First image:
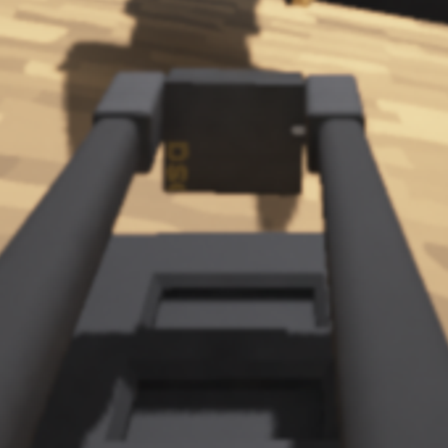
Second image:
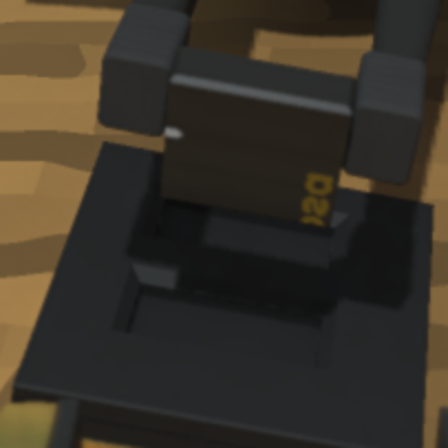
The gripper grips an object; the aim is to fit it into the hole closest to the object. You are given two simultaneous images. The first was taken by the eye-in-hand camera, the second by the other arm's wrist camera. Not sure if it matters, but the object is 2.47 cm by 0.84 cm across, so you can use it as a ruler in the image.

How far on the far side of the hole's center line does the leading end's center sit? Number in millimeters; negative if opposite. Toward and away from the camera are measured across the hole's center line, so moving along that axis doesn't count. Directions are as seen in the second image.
0

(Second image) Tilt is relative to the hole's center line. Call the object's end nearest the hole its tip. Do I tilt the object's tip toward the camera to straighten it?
Yes.

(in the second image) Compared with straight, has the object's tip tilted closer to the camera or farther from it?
Farther from the camera.

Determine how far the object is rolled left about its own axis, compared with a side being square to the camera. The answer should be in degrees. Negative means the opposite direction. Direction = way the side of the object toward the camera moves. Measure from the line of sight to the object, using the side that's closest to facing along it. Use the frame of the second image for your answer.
3.2

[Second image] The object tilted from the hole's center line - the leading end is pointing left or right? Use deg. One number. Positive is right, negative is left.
1.2

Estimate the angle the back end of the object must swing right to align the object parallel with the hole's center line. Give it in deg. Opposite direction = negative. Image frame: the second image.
1.2

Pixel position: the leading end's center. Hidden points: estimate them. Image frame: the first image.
x=233, y=187

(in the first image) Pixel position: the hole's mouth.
x=236, y=298

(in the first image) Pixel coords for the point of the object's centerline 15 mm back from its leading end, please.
x=235, y=105

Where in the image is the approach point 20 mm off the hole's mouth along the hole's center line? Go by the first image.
x=235, y=196

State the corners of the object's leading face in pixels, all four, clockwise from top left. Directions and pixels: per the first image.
x=172, y=179, x=297, y=182, x=298, y=196, x=166, y=193

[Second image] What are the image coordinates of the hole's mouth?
x=228, y=315

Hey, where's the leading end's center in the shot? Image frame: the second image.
x=249, y=197

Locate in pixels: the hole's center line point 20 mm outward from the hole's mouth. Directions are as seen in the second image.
x=245, y=208

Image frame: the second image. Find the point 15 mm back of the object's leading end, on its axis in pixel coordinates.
x=260, y=111

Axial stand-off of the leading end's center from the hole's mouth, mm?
22 mm

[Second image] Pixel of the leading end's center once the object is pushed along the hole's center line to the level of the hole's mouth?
x=230, y=315

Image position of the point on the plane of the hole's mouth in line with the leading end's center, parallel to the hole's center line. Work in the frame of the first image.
x=234, y=299

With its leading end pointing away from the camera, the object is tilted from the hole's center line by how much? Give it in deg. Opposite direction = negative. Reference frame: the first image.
-5.2

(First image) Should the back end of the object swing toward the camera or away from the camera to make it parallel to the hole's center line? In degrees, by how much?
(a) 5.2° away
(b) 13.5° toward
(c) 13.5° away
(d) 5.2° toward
d
